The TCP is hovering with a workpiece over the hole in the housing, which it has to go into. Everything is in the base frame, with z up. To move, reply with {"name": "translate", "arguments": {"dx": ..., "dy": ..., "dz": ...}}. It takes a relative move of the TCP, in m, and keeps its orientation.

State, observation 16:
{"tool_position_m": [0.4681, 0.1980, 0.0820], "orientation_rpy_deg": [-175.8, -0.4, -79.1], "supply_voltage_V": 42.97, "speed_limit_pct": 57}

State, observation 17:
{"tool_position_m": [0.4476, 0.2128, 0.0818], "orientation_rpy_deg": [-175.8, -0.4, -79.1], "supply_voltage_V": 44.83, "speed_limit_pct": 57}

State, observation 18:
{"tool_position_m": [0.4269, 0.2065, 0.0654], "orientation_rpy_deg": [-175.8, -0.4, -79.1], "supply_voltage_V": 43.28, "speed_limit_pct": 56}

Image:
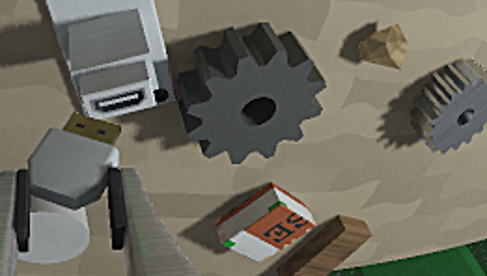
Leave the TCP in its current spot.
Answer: {"name": "translate", "arguments": {"dx": 0.0000, "dy": 0.0000, "dz": 0.0000}}

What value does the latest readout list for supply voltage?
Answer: 43.28 V

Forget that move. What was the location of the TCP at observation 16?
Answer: [0.4681, 0.1980, 0.0820]
